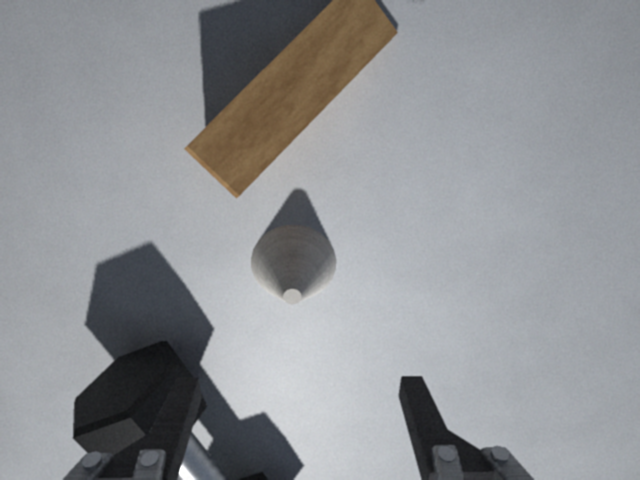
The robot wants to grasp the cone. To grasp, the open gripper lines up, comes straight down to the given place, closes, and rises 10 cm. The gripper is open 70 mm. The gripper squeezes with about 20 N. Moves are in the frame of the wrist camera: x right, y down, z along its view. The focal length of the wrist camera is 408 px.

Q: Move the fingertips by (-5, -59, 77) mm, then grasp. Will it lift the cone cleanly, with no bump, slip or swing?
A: No.
